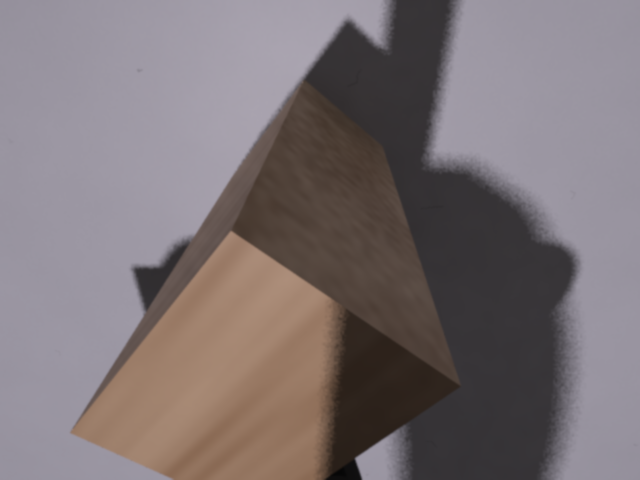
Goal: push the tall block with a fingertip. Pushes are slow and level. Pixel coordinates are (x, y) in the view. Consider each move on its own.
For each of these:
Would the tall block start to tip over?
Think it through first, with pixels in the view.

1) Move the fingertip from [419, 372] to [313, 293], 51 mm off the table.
Center of mass: [290, 230]
The push is 51 mm up, and the edge of the base is 13 mm past the center of mass.
Tipping takes table friction over about 0.3, and most tables have more.
Answer: Yes.

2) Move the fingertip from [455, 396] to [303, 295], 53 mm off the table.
Center of mass: [290, 230]
The push is 53 mm up, and the edge of the base is 13 mm past the center of mass.
Tipping takes table friction over about 0.2, and most tables have more.
Answer: Yes.
